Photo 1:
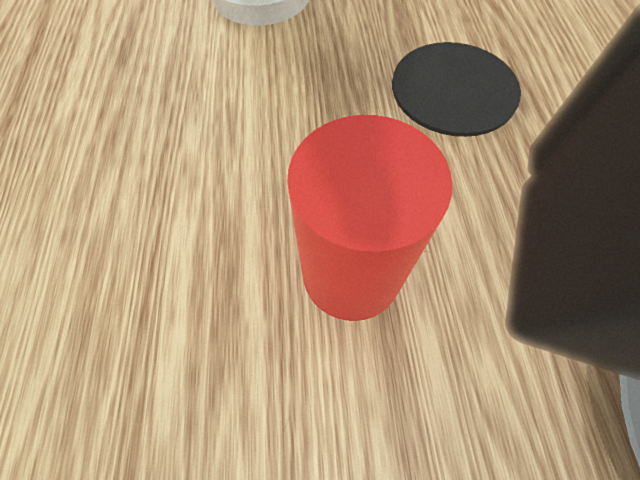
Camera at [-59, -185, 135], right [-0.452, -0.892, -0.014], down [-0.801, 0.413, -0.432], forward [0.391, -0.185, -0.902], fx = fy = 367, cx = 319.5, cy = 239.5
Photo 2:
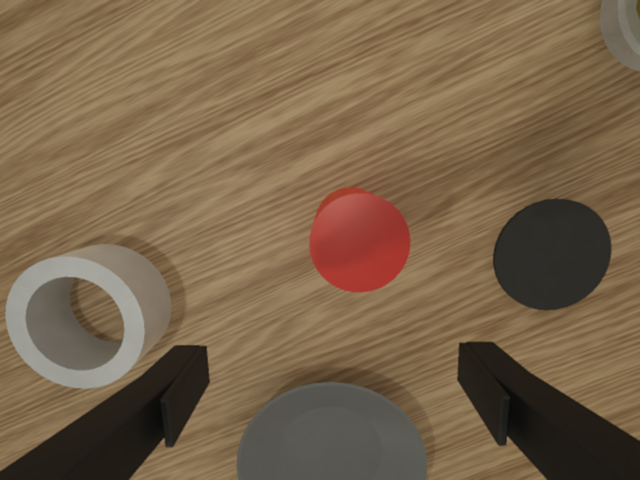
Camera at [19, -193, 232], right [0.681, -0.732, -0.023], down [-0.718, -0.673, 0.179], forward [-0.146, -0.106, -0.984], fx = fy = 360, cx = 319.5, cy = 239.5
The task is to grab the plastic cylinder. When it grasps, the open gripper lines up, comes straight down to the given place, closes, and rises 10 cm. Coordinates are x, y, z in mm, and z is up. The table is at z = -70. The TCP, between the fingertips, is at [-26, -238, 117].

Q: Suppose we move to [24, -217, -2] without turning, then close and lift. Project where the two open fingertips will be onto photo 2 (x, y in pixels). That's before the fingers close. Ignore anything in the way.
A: [292, 195] and [426, 192]

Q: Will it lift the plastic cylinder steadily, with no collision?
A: No.

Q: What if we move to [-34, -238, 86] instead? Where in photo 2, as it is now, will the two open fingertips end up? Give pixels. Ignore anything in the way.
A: [220, 336] and [418, 334]

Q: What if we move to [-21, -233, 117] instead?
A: [208, 344] and [459, 341]

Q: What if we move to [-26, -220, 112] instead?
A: [174, 323] and [415, 319]

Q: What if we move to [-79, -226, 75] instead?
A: [150, 375] and [328, 373]
